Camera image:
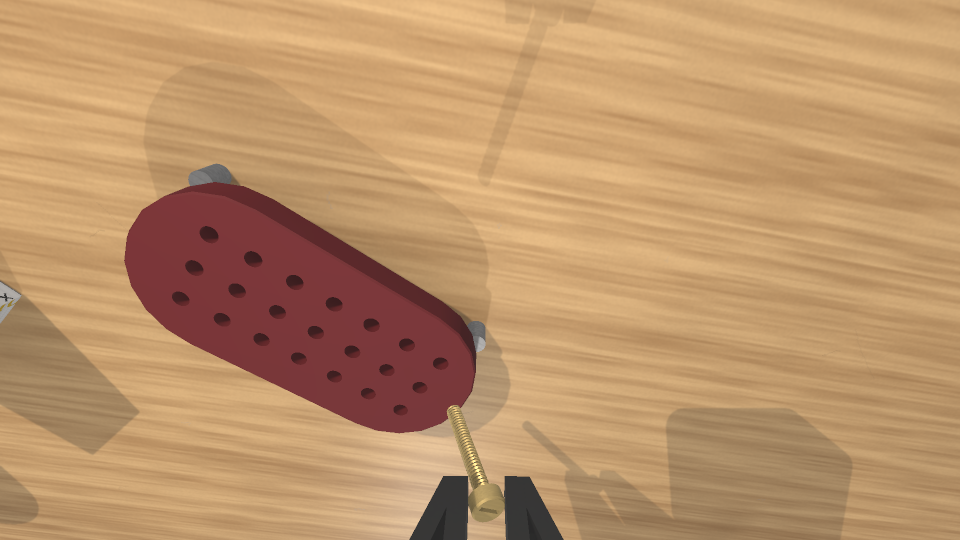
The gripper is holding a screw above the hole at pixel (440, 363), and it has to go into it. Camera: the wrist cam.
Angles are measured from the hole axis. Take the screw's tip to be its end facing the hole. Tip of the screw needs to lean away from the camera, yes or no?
No

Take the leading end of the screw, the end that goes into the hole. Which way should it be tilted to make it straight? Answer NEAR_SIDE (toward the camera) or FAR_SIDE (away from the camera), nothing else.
NEAR_SIDE
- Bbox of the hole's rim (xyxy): [432, 357, 448, 369]

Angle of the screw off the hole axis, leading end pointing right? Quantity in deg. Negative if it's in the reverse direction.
-18

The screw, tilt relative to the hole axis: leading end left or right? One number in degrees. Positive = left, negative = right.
18

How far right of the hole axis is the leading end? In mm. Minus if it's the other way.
4.0

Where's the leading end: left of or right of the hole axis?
Right
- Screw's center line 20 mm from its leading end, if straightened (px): (444, 504)
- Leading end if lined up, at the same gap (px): (434, 403)
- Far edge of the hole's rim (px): (439, 369)
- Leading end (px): (453, 410)
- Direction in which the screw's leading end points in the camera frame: [-0.31, -0.40, 0.86]
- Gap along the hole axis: 12.4 mm

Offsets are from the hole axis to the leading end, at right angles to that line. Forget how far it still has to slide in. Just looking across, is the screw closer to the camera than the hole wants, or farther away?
farther away

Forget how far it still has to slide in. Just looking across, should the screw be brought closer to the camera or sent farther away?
closer
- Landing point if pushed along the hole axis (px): (457, 369)
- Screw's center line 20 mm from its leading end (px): (484, 496)
